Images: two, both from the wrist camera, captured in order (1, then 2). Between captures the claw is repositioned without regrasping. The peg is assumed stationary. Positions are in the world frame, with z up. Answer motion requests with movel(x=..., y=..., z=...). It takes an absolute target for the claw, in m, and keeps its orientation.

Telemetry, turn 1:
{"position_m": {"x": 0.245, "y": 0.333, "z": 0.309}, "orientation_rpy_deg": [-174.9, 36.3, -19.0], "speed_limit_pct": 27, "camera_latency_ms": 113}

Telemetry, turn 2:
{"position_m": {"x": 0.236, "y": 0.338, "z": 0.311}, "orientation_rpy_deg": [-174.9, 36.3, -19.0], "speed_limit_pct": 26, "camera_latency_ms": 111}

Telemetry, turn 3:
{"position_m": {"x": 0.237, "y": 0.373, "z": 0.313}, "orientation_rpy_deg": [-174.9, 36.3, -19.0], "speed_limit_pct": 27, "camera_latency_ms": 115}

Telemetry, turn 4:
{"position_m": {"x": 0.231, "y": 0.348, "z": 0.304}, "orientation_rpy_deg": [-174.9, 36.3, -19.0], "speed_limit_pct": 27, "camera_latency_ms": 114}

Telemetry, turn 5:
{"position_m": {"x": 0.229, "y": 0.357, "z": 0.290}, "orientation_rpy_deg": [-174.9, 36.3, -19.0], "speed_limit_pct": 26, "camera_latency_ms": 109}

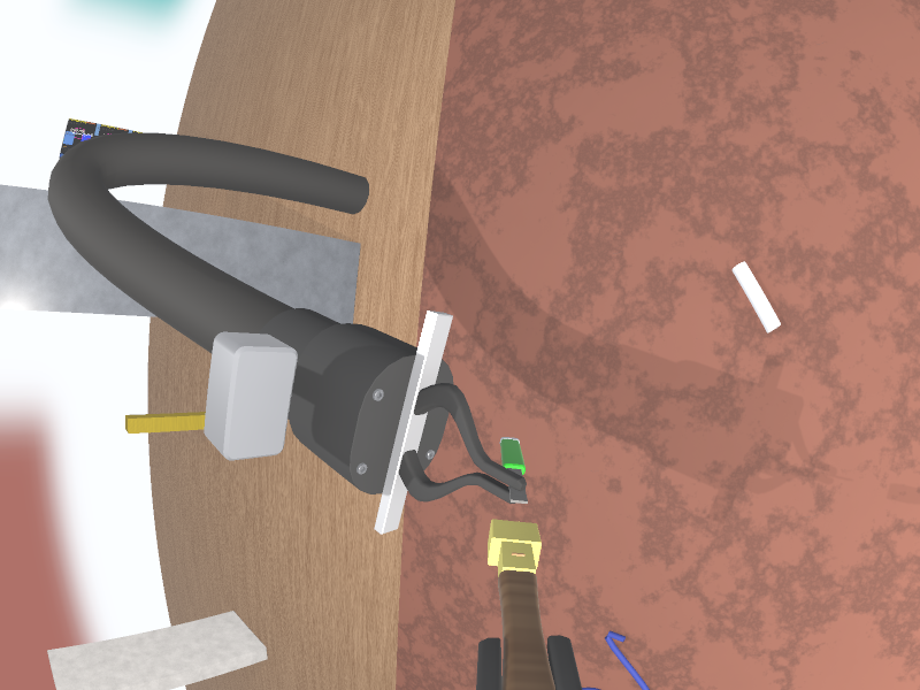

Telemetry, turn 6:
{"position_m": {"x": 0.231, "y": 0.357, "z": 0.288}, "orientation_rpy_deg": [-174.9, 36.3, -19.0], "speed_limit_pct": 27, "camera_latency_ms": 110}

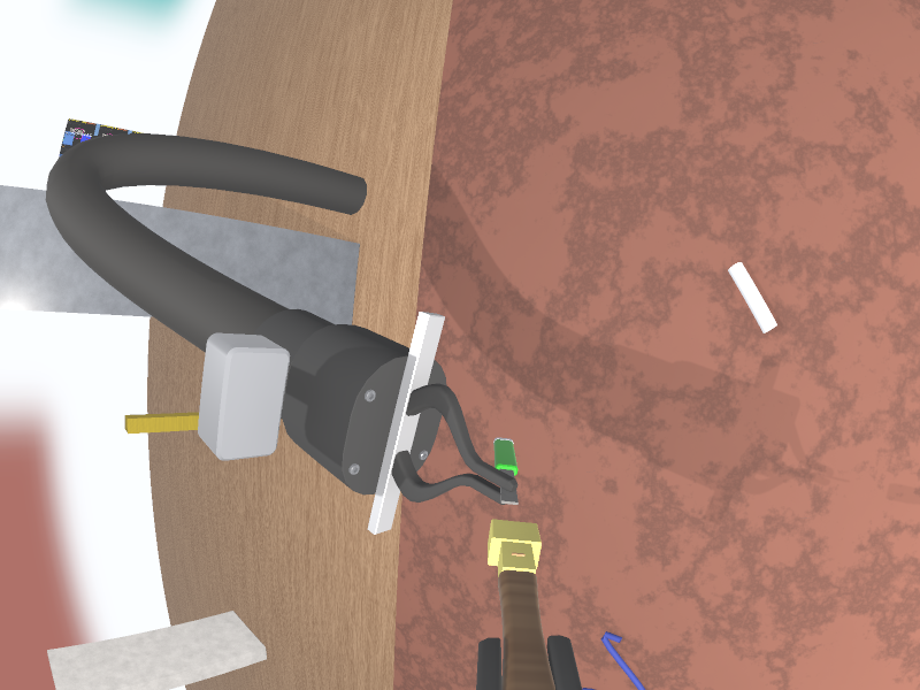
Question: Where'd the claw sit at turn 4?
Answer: {"x": 0.231, "y": 0.348, "z": 0.304}
